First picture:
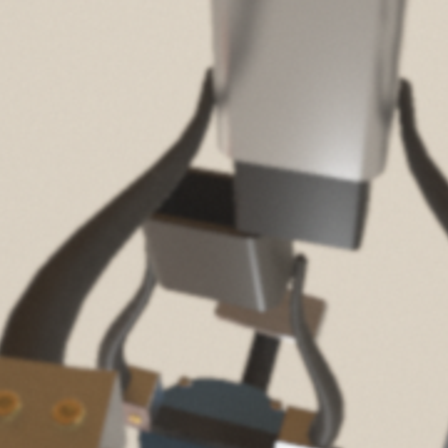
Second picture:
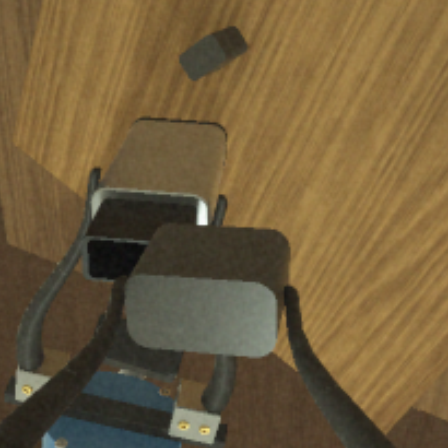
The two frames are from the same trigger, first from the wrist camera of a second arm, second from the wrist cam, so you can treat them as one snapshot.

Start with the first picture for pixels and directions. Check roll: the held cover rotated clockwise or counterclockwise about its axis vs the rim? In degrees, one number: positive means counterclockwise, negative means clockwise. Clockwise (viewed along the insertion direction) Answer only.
5
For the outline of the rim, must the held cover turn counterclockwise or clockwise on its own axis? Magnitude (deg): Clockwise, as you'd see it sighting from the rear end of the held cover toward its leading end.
clockwise, 5 degrees
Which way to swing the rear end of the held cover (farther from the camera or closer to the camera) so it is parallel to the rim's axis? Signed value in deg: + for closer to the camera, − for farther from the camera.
-2
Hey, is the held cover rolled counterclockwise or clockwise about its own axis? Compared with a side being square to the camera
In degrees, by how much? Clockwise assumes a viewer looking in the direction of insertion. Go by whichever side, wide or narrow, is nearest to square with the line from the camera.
counterclockwise, 30 degrees
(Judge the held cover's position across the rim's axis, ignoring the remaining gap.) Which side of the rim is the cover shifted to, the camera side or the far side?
The far side, 11.7 mm.
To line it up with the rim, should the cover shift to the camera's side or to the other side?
the camera's side
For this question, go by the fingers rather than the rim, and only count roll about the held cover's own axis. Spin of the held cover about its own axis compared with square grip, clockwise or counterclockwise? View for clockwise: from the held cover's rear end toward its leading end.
counterclockwise
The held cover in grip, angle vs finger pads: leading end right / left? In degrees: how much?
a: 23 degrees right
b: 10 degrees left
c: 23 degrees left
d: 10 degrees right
b
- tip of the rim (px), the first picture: (302, 219)
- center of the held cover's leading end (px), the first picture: (210, 198)
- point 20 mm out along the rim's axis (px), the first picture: (300, 275)
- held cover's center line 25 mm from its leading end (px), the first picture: (224, 267)
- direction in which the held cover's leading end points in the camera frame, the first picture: [-0.07, -0.76, -0.64]
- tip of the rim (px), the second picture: (134, 262)
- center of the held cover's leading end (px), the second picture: (221, 260)
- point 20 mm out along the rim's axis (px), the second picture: (119, 302)
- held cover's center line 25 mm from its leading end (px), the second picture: (201, 312)
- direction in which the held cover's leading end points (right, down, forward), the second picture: [0.21, -0.54, 0.82]
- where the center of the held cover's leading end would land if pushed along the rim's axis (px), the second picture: (223, 250)
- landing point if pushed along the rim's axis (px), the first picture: (209, 183)
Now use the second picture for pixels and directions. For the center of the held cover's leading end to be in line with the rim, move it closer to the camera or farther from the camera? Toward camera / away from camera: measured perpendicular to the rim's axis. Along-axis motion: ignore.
farther
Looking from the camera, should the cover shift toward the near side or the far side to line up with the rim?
Far side
